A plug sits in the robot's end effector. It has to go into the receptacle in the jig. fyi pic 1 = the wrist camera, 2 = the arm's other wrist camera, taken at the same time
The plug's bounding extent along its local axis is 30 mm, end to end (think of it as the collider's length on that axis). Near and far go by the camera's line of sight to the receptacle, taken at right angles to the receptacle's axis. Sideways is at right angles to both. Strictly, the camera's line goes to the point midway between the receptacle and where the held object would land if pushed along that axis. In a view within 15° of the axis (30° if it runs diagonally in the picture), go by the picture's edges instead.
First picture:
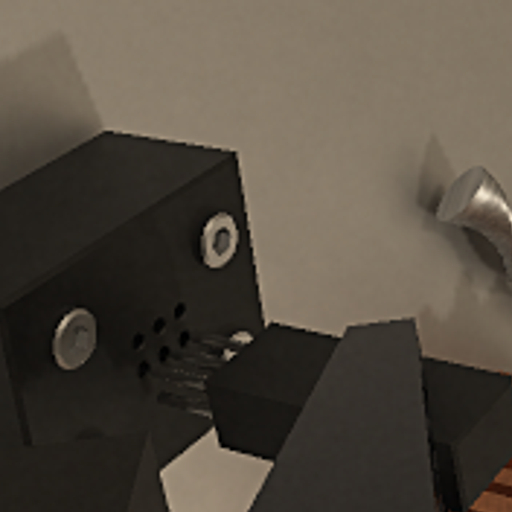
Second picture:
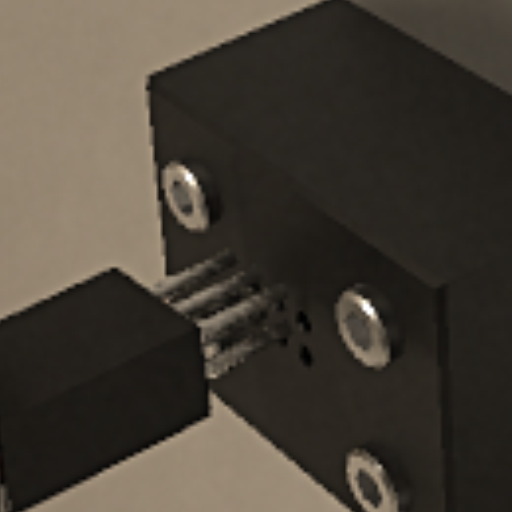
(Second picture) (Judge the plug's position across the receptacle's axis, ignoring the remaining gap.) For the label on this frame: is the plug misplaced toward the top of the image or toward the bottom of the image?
Top
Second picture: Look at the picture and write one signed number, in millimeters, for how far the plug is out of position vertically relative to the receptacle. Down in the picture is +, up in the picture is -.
-1.8 mm
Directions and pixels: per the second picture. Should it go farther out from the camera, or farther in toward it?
Farther out from the camera, 1.4 mm.
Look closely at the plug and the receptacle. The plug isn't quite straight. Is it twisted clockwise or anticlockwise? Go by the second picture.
anticlockwise
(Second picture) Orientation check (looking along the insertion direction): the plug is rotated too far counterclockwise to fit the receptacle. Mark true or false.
True
